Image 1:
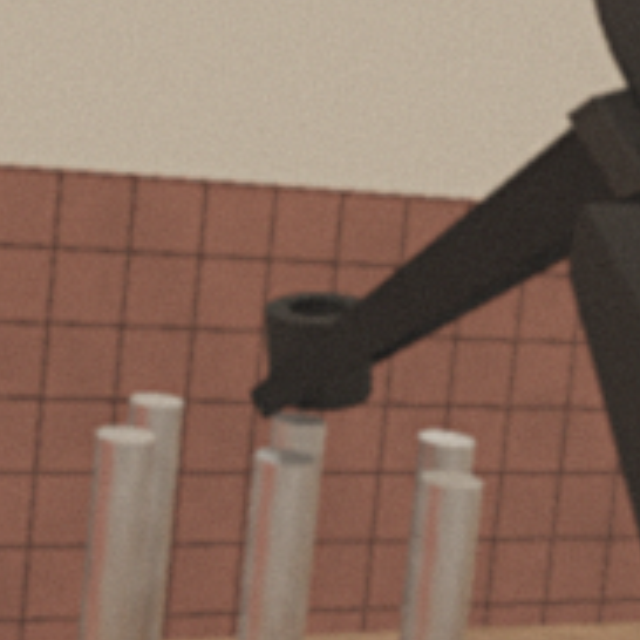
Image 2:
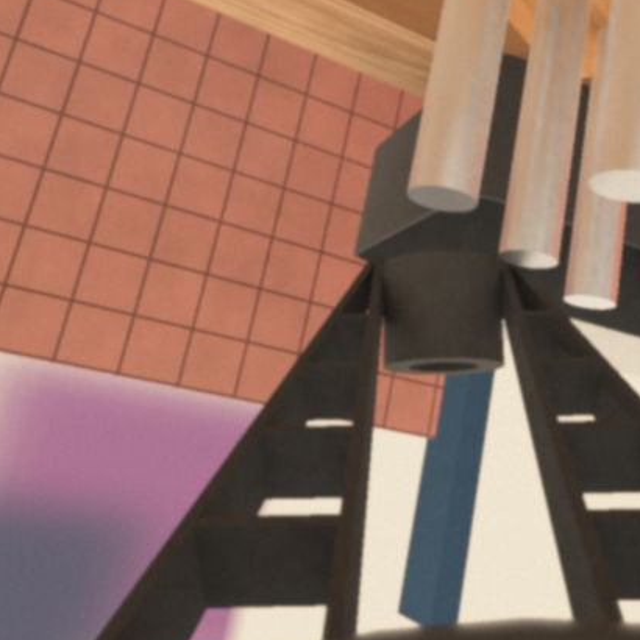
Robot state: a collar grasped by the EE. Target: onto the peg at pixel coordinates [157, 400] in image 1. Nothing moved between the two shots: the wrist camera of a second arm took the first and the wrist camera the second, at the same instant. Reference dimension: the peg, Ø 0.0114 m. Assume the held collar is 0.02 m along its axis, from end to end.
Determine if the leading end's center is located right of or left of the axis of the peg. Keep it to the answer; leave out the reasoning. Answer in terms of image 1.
Right
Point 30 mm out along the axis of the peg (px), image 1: (169, 264)
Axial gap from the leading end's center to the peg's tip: 2.4 mm
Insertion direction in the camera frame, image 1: [-0.09, 0.99, 0.06]
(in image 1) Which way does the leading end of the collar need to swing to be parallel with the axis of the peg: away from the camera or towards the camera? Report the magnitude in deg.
9° towards
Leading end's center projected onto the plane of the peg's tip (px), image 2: (443, 255)
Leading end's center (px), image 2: (441, 266)
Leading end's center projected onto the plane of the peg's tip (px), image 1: (318, 402)
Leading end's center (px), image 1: (319, 392)
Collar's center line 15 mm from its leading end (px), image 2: (443, 339)
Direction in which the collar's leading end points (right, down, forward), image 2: [-0.02, -0.96, 0.28]
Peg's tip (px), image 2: (589, 302)
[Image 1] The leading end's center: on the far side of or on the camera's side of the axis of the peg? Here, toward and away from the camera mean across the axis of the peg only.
Far side
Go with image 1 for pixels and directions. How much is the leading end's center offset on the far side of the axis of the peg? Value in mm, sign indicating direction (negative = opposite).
14.1
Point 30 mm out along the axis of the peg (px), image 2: (573, 437)
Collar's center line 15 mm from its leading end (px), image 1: (318, 330)
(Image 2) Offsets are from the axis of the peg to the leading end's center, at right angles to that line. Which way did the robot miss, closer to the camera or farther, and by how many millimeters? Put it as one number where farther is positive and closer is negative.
-21.2 mm
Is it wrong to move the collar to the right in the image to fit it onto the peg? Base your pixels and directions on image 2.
No
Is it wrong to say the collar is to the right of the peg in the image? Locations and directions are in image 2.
Yes
